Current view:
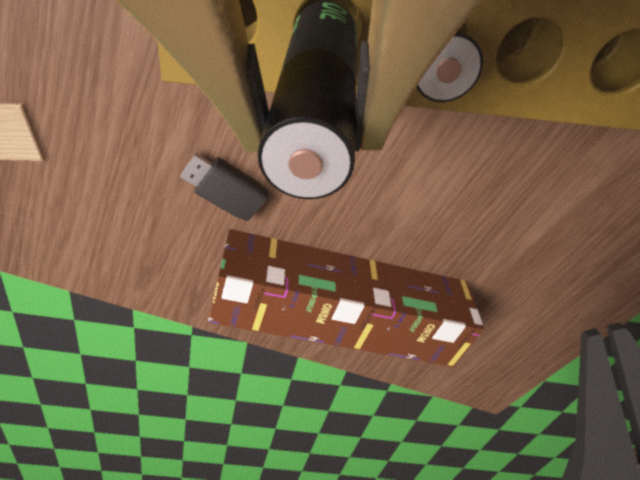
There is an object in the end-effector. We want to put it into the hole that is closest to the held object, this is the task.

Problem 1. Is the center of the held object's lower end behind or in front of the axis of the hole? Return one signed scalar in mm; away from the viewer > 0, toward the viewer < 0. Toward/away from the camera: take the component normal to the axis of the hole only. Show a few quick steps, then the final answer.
Tip at [325, 34], hole at [328, 29]
Gap along the axis ≈ 3.9 mm
Pushed straight in, it lands at [325, 30]
Its miss has a component of 0.5 px away from the viewer
Scale that way ≈ 3.58 px/mm
Offset = 0.5 / 3.58 = 0.1 mm
So: 0.1
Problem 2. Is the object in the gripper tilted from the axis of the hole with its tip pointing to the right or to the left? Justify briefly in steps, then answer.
Tip at [325, 34]
50 mm back along its center line: [312, 122]
If it were straight, that would be at [329, 109]
The difference has a component of 18.3 px to the left
At about 4.8 px/mm, that's 18.3 / 4.8 = 3.8 mm
Its tail end leans asin(3.8 / 50) = 4° that way, so its tip points to the right
So: Right
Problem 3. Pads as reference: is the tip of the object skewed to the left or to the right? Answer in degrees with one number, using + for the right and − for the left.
3
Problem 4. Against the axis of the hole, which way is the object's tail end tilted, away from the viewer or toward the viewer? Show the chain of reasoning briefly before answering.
Tip at [325, 34]
50 mm back along its center line: [312, 122]
If it were straight, that would be at [329, 109]
The difference has a component of 12.2 px away from the viewer
At about 4.5 px/mm, that's 12.2 / 4.5 = 2.7 mm
Its tail end leans asin(2.7 / 50) = 3° that way, so its tip points toward the viewer
So: Away
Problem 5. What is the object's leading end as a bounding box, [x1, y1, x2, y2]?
[293, 0, 357, 65]
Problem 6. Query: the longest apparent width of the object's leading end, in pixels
65
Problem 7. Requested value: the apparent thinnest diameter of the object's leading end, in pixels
63
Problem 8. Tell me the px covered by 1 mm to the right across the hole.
3.4
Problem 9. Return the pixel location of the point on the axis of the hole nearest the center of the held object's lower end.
[329, 33]
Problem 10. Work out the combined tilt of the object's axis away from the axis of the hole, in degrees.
5
